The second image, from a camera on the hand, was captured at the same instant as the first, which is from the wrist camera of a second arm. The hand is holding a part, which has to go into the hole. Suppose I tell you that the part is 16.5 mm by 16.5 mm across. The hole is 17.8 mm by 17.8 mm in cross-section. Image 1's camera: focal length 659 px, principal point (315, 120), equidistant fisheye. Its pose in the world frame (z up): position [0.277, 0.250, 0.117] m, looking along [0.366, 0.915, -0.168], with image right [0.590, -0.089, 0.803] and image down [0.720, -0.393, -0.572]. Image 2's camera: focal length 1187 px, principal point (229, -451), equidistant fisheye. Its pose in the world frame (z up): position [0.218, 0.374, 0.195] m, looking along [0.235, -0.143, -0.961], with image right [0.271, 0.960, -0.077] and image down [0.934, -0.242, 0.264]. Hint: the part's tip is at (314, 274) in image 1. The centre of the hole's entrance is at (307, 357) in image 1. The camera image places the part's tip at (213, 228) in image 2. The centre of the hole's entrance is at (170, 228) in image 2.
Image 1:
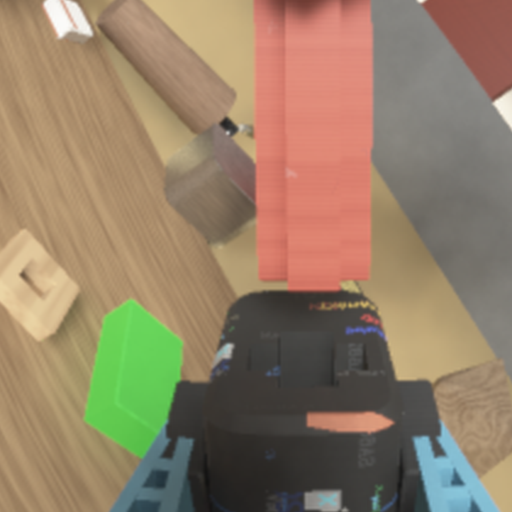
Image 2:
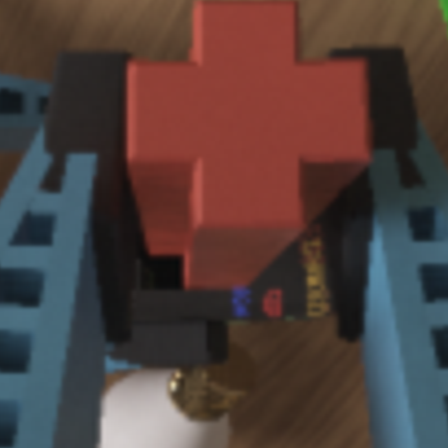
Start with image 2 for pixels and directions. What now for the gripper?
Tilt the part's back end 2.2° left, pivoting on its tip. Shift the part 6.0 mm left and 1.0 mm up in the image. Then guide it straight in.

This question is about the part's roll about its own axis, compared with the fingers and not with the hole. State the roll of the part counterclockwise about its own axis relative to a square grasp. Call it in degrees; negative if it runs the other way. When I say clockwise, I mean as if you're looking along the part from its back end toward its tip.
0.0
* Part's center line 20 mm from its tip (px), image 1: (313, 145)
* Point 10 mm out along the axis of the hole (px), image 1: (306, 297)
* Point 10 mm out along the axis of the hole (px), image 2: (167, 221)
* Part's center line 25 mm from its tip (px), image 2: (220, 205)
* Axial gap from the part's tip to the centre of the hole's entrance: 11.3 mm
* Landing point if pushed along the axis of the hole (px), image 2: (214, 235)
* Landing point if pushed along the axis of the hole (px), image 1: (314, 339)
